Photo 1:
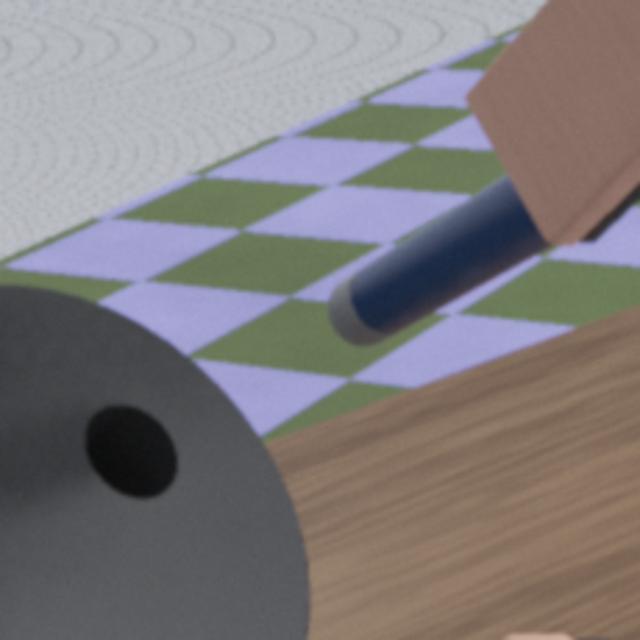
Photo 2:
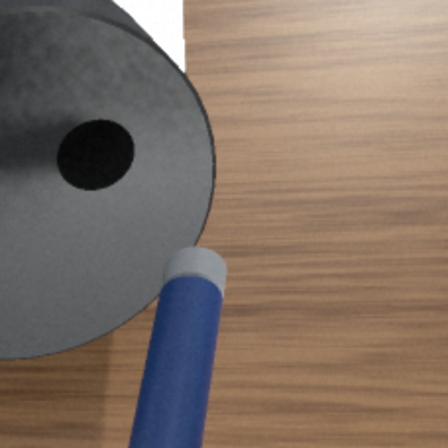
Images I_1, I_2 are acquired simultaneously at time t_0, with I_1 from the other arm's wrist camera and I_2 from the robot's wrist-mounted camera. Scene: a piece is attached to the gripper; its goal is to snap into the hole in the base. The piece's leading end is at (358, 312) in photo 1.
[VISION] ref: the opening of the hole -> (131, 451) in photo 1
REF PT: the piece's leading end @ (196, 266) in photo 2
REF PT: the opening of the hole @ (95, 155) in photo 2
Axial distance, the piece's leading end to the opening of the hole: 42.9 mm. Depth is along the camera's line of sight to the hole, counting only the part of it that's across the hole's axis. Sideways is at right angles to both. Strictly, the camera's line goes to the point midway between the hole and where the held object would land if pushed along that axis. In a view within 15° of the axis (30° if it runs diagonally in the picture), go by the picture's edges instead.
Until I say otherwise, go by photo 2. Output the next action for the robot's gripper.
Tilt the piece's back end 21.3° right, pivoting on its leading end. Move the piece 0.0047 m left and 0.0075 m closer to the camera. Then slide it straight in.
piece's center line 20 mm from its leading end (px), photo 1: (422, 274)
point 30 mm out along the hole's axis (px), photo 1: (243, 345)
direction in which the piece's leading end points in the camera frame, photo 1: [-0.35, 0.21, 0.91]
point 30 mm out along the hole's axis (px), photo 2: (128, 214)
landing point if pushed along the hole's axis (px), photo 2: (137, 173)
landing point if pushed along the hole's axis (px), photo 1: (189, 465)
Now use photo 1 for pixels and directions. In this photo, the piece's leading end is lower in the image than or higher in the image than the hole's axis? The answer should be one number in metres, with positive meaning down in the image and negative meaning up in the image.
0.0067
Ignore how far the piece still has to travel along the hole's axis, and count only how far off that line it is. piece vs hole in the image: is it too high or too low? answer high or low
low
